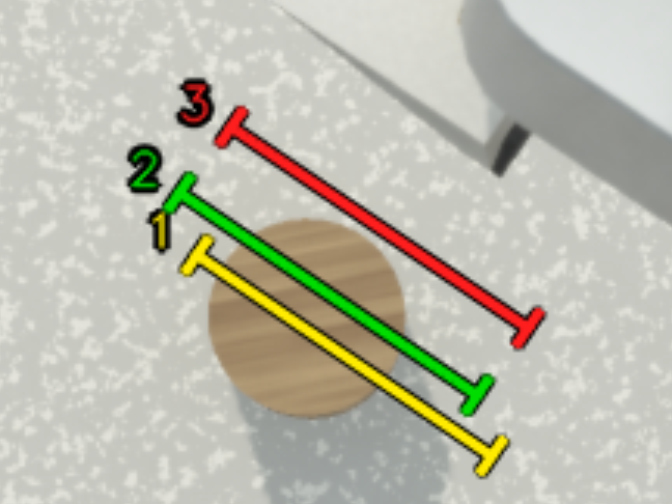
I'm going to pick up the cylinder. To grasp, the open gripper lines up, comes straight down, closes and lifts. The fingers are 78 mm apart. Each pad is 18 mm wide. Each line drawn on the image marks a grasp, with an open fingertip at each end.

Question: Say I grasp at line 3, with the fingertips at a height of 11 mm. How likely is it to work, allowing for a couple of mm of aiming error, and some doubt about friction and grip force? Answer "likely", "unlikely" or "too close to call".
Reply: unlikely
